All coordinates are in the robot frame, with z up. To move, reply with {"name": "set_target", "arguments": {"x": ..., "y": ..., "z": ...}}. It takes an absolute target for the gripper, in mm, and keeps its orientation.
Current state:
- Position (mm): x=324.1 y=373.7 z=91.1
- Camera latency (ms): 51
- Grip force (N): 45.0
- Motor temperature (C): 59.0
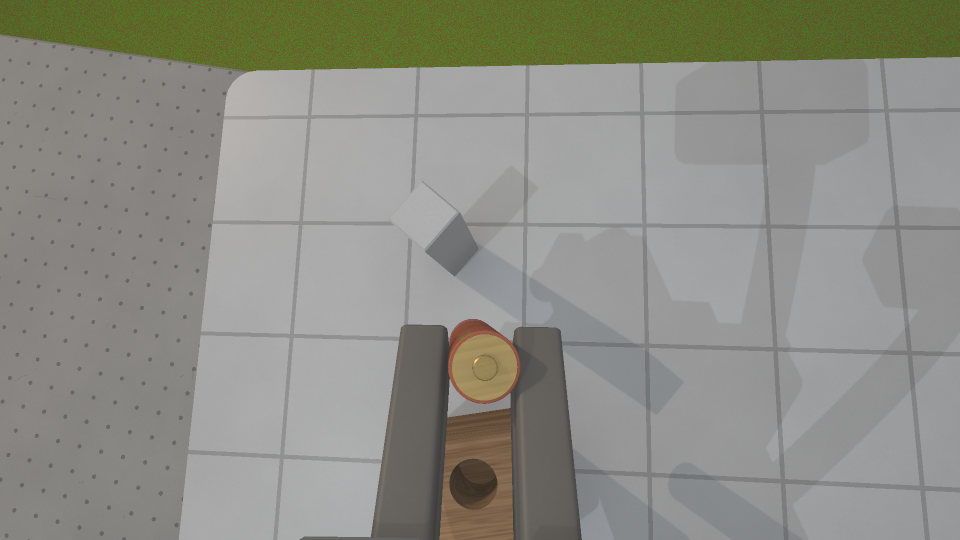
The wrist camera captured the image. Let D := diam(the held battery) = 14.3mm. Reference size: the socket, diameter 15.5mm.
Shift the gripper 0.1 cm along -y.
{"name": "set_target", "arguments": {"x": 324.1, "y": 372.7, "z": 91.1}}
